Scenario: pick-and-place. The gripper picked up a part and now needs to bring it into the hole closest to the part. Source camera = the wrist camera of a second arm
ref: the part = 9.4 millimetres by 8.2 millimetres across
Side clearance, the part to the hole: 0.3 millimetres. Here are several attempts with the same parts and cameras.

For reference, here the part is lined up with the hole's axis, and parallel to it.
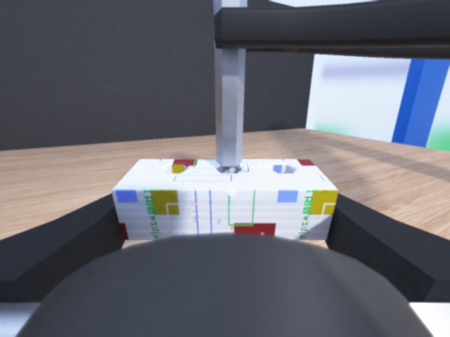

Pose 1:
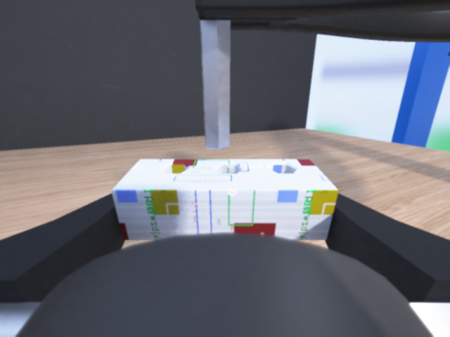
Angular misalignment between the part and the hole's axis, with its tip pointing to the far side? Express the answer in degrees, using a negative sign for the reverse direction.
0.0
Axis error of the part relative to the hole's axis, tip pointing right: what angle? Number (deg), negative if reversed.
0.0
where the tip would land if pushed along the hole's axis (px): (217, 167)
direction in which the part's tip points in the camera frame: [0.00, 0.91, 0.42]

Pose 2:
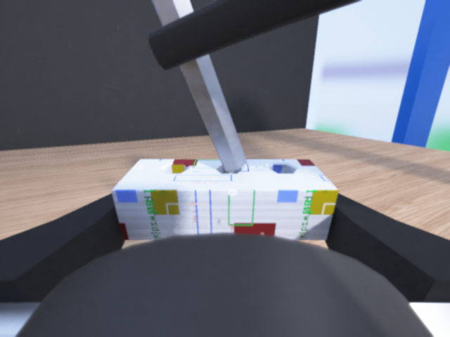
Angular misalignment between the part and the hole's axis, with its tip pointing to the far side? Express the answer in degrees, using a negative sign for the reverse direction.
+8.6
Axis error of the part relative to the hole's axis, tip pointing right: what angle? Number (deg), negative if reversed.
+19.5
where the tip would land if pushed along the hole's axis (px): (234, 170)
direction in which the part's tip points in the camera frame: [0.34, 0.79, 0.51]

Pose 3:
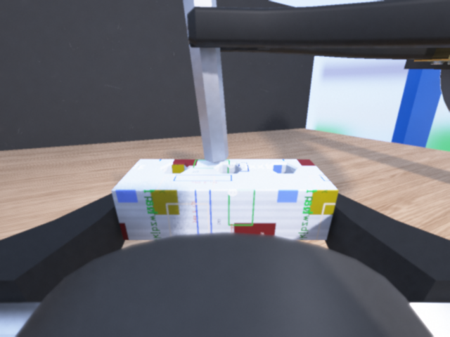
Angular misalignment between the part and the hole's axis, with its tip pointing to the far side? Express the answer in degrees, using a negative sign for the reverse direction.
+1.7
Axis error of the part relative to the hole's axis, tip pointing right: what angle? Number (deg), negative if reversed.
+4.8
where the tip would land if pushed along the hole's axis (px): (217, 164)
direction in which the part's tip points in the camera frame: [0.08, 0.89, 0.44]

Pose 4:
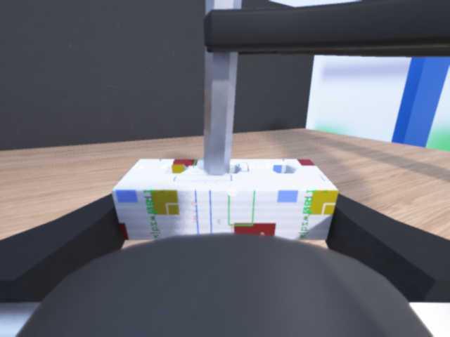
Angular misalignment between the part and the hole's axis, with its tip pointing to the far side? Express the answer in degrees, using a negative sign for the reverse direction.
0.0
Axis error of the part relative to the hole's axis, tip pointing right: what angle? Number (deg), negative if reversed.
-3.0
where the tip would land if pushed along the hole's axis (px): (216, 172)
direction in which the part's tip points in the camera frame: [-0.05, 0.91, 0.42]

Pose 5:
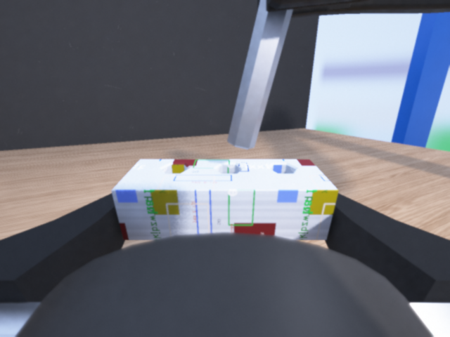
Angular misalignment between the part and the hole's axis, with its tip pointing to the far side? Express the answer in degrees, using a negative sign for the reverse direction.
-6.0
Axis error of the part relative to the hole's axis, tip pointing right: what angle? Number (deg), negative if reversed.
-12.7
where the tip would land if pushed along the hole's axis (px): (239, 173)
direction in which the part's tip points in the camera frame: [-0.22, 0.92, 0.32]

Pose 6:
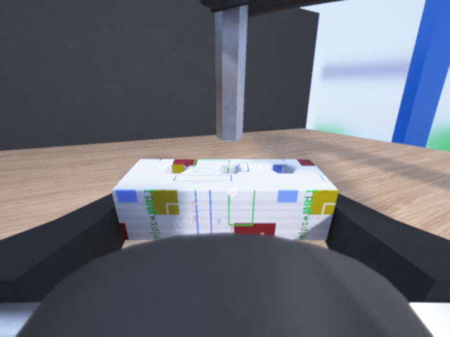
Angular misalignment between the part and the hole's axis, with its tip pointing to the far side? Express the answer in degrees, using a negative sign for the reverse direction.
+2.1
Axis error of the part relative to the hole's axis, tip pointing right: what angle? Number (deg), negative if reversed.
-0.3
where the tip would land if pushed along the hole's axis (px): (229, 165)
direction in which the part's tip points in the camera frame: [0.00, 0.89, 0.45]
